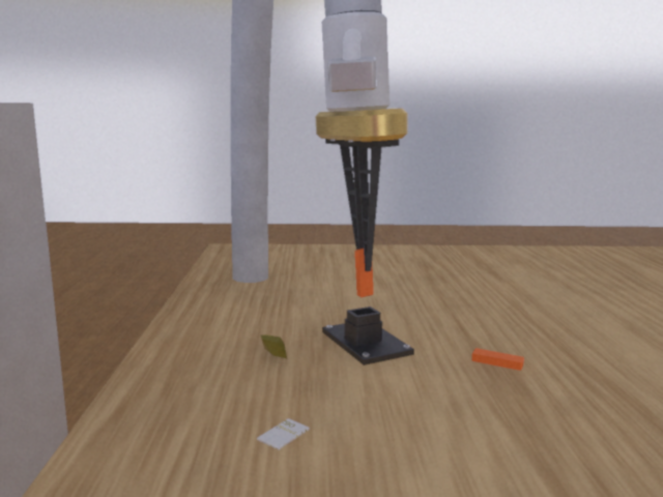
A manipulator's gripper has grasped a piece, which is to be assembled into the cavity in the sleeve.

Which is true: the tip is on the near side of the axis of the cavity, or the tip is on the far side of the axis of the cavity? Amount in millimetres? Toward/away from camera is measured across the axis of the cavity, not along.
Hard to tell from this view: somewhere between 16.0 mm to the near side and 3.0 mm to the near side. I'd look again from closer, or from another side.

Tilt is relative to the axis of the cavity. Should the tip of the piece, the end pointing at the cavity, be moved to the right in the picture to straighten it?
No

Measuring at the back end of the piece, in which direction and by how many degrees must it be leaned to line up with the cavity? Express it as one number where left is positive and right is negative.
-4°

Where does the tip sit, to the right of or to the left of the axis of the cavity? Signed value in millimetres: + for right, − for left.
1.0

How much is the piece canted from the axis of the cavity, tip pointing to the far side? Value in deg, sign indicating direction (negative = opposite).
1

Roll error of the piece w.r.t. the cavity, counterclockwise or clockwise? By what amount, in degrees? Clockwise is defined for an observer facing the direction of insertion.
Unclear from this view: somewhere between 26° clockwise and 7° counterclockwise. A closer look or another angle would help.

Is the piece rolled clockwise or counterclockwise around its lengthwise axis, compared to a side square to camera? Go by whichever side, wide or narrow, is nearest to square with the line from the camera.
counterclockwise

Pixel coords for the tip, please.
(365, 295)

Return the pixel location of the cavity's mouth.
(363, 311)

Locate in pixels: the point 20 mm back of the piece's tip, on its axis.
(364, 276)

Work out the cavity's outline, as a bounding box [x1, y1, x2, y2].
[350, 307, 377, 315]

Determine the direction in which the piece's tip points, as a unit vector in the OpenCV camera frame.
[0.05, 0.97, 0.24]

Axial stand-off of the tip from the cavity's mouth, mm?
19.4 mm

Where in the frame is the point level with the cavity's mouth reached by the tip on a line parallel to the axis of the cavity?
(364, 314)

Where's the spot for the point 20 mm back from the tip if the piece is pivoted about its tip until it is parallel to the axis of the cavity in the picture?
(365, 276)
